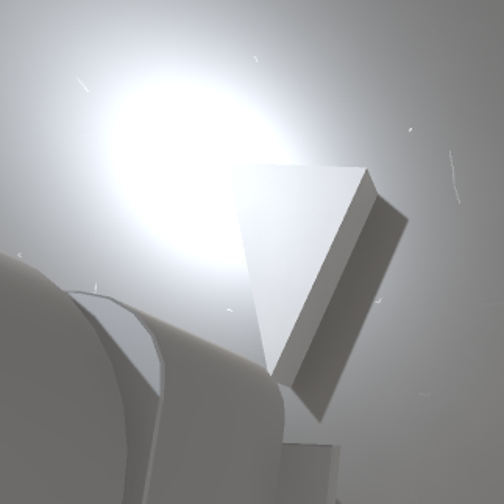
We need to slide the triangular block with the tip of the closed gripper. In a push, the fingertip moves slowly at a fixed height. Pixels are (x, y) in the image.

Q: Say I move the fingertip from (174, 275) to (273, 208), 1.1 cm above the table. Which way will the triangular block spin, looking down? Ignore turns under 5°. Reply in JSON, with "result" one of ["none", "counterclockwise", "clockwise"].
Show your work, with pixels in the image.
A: In the image, it goes mostly right.
The center of mass is at (297, 243).
The push's line passes above the center of mass.
Pushing right, above the center of mass, turns it clockwise.
Answer: {"result": "clockwise"}
